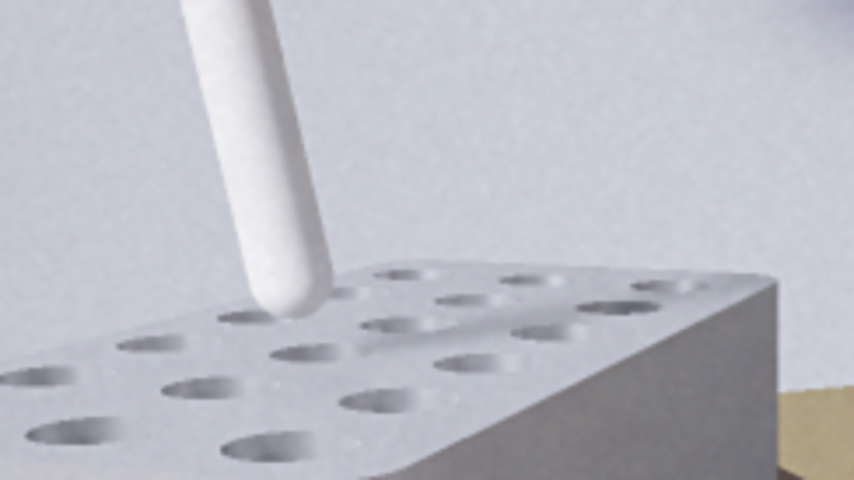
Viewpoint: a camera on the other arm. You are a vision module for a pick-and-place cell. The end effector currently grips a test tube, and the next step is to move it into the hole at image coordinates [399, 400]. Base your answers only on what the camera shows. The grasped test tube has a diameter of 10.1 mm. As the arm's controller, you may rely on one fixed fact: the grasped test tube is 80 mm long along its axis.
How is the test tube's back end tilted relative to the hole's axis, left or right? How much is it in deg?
Left, 11°

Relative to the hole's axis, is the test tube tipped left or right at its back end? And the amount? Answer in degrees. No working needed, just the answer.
Left, 11°

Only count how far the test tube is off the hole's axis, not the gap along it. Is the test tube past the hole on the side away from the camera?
Yes

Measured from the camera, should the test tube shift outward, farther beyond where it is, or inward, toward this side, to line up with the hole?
Inward

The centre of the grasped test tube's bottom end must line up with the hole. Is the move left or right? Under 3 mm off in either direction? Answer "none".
Right

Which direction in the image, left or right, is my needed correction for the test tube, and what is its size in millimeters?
Right, 10.8 mm
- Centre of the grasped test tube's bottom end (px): (301, 317)
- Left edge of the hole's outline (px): (338, 402)
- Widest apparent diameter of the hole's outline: 121 px
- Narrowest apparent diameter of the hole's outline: 25 px
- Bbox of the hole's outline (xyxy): [338, 387, 459, 412]
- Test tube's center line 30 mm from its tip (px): (243, 75)
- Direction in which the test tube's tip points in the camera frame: [0.18, 0.96, 0.21]
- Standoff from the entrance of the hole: 5.3 mm
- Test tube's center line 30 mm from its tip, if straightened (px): (292, 70)
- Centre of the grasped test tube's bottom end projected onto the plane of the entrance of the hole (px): (303, 359)
